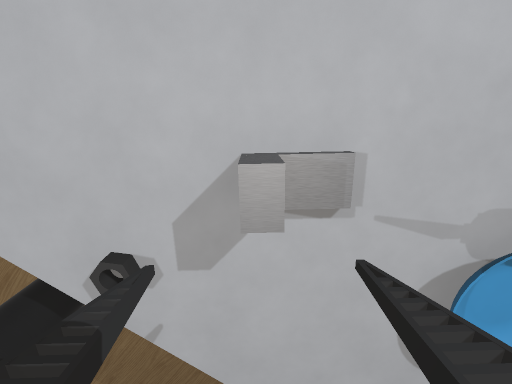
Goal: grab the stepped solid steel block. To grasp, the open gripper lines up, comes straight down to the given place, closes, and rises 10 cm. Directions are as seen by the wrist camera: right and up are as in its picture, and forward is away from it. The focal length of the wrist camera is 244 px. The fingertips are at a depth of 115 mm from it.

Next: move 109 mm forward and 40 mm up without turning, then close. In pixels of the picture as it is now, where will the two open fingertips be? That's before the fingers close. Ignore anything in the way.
(204, 188) and (307, 186)

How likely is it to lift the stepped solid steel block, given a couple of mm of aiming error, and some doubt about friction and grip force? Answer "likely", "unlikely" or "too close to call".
likely

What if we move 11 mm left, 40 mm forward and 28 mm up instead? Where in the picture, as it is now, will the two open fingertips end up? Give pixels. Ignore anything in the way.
(163, 205) and (312, 201)

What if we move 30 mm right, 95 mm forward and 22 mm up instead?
(235, 208) and (345, 205)
